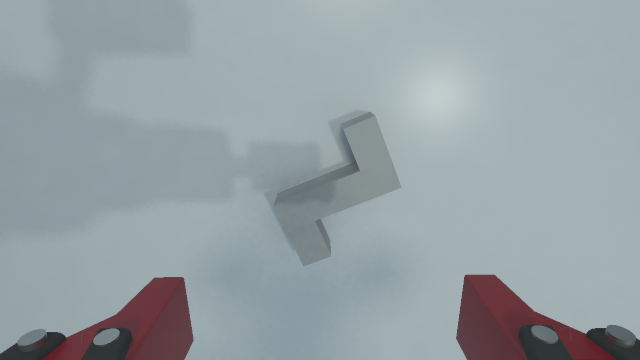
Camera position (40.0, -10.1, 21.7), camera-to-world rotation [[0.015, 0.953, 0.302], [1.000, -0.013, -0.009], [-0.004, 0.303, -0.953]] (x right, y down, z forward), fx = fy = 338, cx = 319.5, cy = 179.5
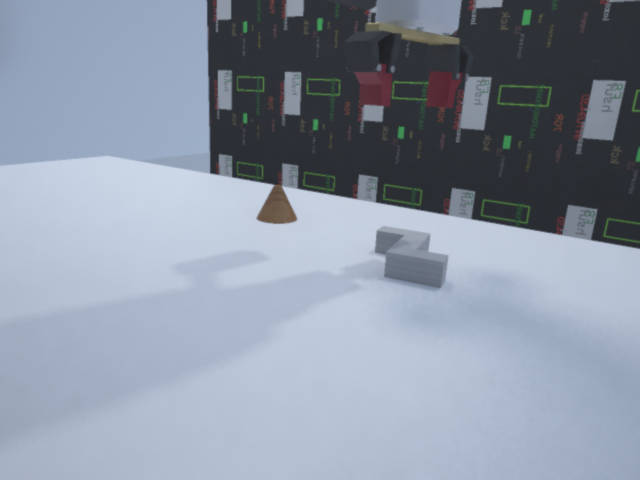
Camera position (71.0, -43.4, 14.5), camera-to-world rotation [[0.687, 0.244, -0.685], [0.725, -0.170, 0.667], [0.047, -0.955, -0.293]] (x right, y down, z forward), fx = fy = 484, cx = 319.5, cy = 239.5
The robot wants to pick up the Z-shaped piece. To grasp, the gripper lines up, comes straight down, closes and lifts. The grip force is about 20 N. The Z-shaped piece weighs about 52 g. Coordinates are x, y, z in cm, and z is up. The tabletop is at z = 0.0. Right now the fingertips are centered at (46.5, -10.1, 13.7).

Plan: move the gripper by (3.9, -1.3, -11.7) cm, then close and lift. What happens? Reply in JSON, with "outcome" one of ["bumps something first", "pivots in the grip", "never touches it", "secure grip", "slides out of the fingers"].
{"outcome": "secure grip"}

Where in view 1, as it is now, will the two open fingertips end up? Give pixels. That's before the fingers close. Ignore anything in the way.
(244, 239) and (362, 238)

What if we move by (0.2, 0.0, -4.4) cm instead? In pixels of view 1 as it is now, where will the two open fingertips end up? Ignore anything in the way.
(229, 243) and (417, 241)
